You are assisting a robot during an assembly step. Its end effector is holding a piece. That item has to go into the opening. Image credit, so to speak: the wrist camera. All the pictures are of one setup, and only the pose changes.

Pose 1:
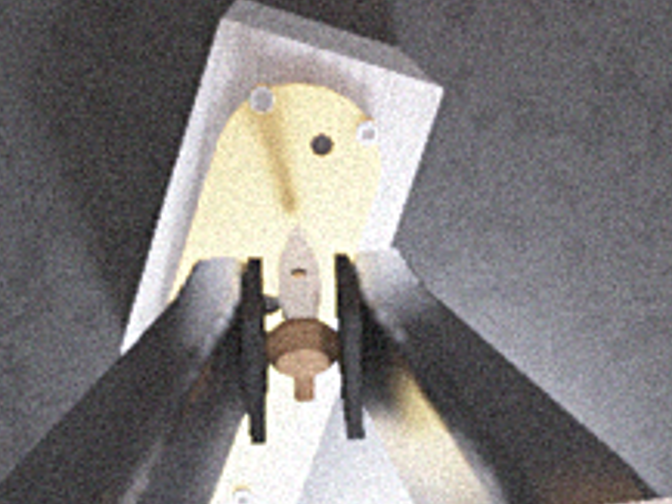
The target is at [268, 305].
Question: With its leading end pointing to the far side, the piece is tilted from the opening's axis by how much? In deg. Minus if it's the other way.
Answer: 0

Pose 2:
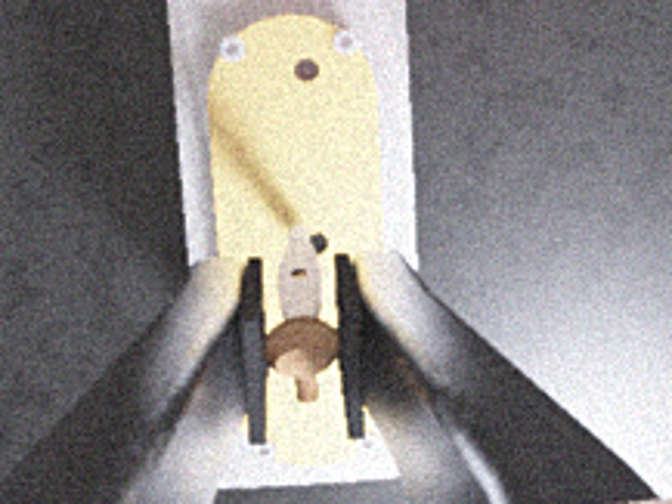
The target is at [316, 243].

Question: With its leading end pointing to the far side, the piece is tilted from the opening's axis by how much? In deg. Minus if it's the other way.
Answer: 0

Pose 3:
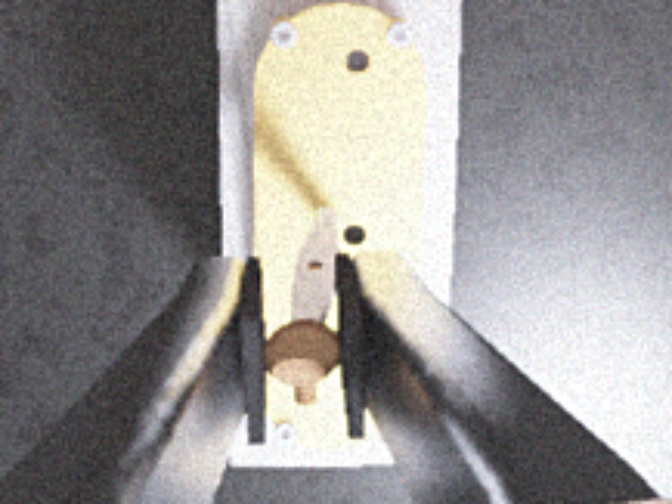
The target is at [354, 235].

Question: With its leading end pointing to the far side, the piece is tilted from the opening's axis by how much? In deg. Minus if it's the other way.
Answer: 1

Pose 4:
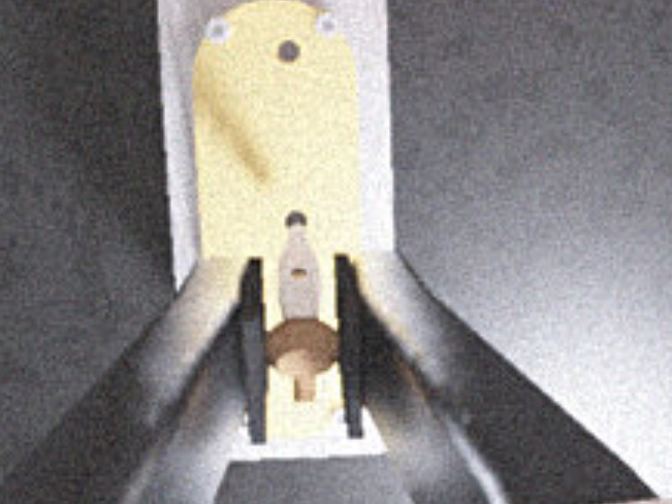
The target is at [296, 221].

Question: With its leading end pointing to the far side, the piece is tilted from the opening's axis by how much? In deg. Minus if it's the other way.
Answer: 0

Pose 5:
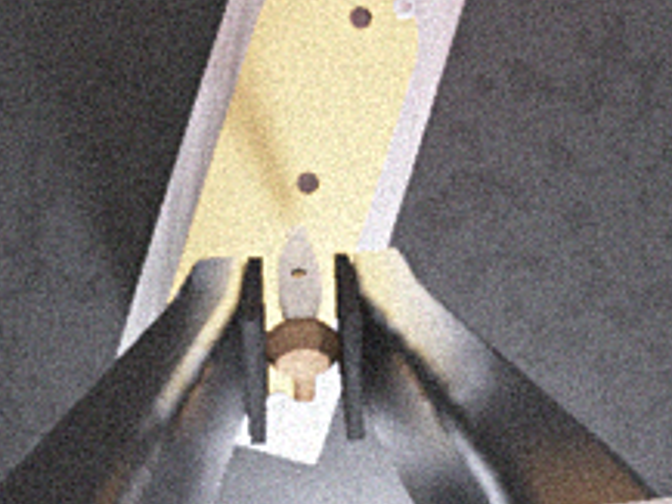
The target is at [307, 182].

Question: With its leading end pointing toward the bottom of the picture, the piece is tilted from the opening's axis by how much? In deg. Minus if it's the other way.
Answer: -10

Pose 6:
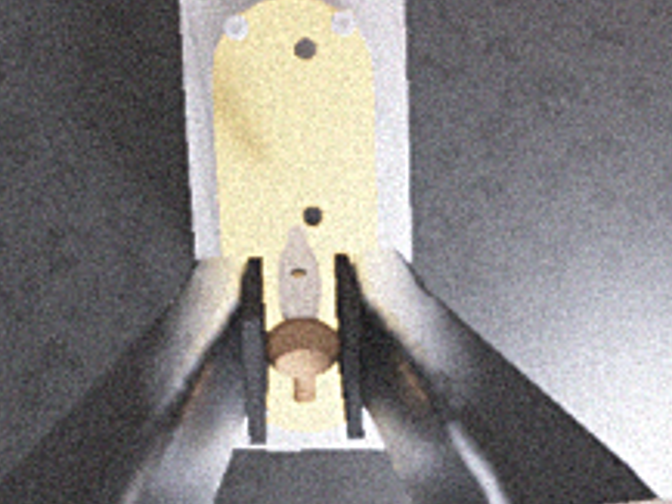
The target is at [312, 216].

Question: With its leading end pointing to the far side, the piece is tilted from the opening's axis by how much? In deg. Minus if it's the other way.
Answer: 2

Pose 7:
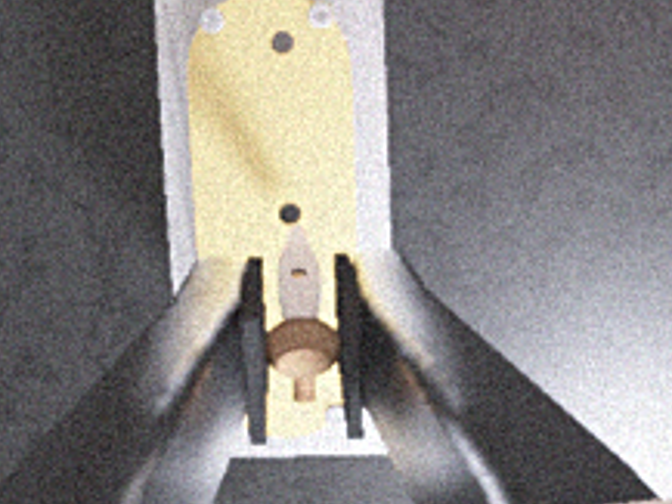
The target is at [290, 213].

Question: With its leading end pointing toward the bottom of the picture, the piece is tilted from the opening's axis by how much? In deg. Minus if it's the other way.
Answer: -1
